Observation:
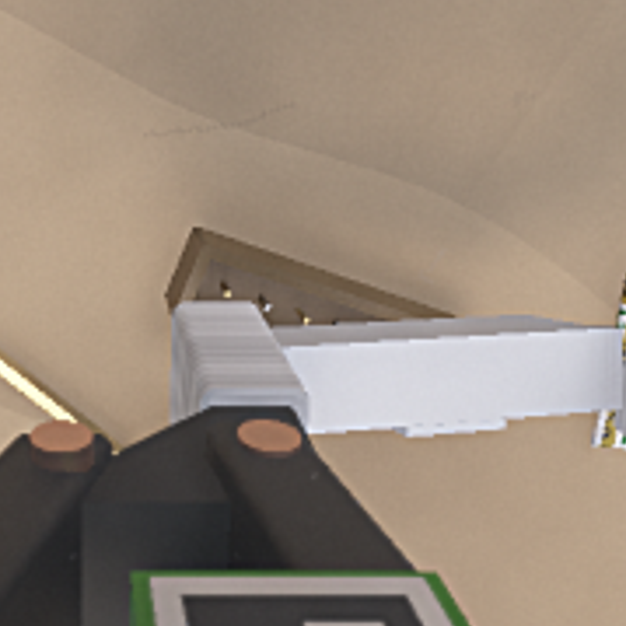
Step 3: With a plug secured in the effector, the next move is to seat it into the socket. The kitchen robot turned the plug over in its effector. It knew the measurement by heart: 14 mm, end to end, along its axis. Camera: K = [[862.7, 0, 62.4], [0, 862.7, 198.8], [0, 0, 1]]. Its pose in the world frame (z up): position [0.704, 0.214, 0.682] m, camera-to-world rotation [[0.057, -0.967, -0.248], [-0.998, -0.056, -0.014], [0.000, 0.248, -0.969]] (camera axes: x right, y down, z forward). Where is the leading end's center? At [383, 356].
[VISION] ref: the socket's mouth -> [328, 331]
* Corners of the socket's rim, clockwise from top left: [210, 259], [469, 347], [441, 401], [187, 315]
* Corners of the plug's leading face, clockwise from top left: [231, 329], [523, 313], [525, 380], [233, 401]
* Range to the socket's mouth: 12.8 cm
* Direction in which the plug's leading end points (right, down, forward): [-0.18, 0.00, 0.98]
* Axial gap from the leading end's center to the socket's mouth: 1.51 cm
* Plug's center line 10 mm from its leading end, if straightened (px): [415, 394]
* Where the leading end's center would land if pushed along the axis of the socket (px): [344, 310]
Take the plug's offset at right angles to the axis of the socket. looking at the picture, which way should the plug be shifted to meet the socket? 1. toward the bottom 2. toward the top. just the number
1
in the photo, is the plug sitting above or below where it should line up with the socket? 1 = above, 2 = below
1
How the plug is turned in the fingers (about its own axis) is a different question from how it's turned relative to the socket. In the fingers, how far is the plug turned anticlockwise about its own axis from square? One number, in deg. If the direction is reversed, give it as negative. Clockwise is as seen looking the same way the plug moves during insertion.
1
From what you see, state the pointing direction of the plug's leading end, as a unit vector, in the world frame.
[-0.26, 0.17, -0.95]
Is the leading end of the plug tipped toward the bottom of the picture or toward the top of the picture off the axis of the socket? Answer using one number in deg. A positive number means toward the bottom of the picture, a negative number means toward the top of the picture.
14
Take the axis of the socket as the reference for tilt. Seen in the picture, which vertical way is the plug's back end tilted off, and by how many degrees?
Up, 14°
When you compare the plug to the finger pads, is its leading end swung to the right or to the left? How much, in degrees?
11° left
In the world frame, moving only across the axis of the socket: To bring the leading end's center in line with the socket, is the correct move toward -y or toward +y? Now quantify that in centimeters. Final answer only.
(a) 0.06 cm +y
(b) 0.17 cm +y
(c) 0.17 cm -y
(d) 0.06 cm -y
b
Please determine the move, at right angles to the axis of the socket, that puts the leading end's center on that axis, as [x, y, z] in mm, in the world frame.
[-3.3, 1.7, 0.0]
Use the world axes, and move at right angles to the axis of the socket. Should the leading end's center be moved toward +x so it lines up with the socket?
No
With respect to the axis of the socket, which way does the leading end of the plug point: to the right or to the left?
Left
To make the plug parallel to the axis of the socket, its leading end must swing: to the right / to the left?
Right
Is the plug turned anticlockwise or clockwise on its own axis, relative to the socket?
Anticlockwise
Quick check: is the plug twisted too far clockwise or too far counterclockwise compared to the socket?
counterclockwise
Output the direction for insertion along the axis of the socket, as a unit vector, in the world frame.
[0.00, 0.00, -1.00]
